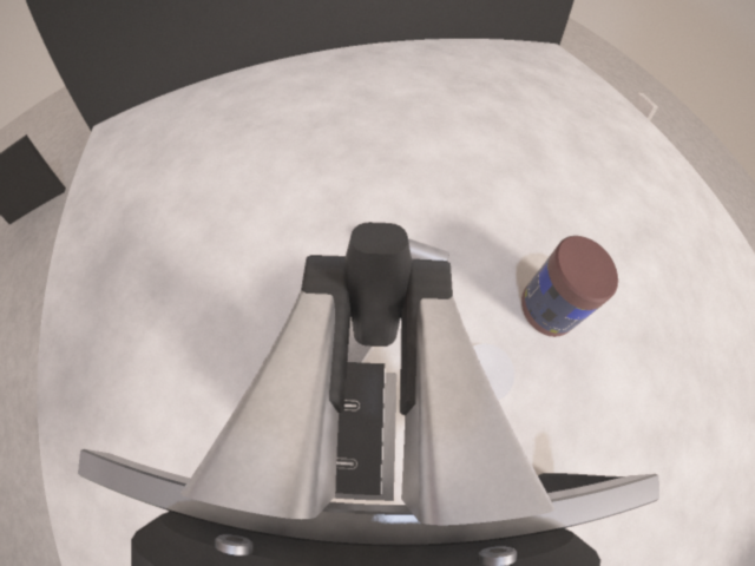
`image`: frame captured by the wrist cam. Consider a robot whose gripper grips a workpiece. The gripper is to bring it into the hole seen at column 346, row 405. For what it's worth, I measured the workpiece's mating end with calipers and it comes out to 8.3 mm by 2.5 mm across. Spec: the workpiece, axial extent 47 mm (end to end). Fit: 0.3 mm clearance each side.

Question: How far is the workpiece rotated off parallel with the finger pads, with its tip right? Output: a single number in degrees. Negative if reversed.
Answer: 0
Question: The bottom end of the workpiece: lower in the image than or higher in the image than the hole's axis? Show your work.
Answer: Tip at [374, 342], hole at [346, 405]
Gap along the axis ≈ 34.1 mm
Pushed straight in, it lands at [373, 372]
Its miss has a component of 32.6 px up in the image
Scale that way ≈ 2.75 px/mm
Offset = 32.6 / 2.75 = 11.9 mm
Final answer: higher
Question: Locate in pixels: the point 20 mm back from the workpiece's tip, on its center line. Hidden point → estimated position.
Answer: [376, 312]
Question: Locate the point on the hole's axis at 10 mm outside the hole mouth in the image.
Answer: [344, 400]
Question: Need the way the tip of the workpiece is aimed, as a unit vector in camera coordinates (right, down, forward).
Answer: [-0.02, 0.48, 0.88]
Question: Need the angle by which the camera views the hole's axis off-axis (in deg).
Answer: 9
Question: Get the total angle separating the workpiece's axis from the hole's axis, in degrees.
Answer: 0
